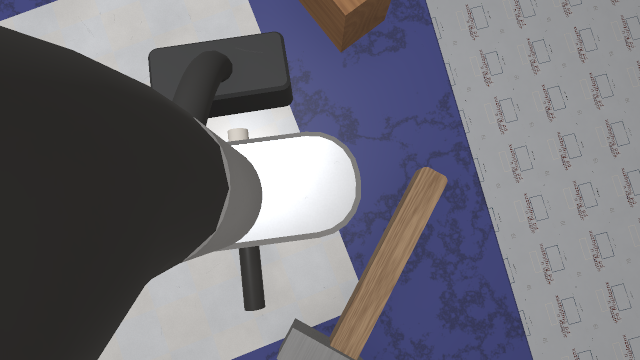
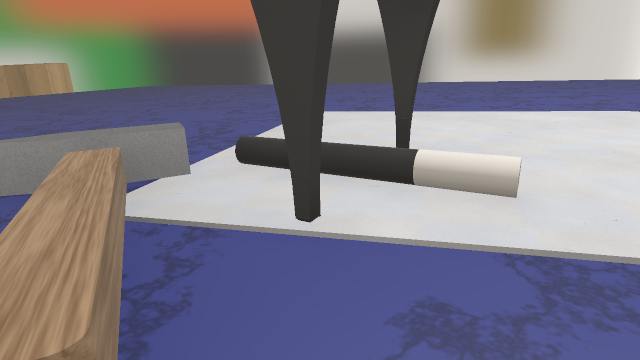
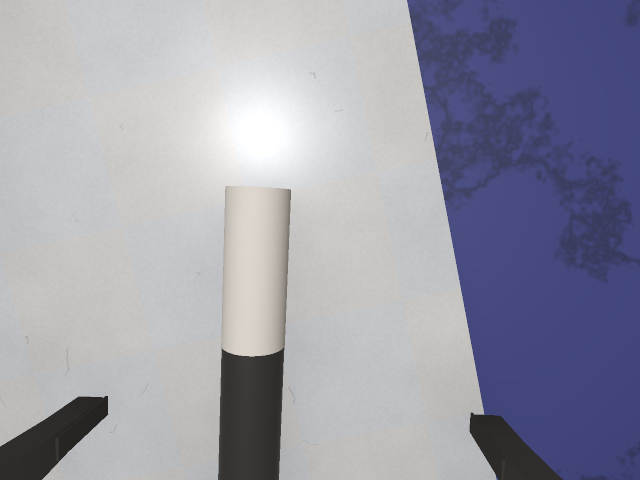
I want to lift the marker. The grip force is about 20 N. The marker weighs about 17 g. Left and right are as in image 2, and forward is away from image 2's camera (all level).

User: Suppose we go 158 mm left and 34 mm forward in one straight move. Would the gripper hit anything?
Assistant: Yes
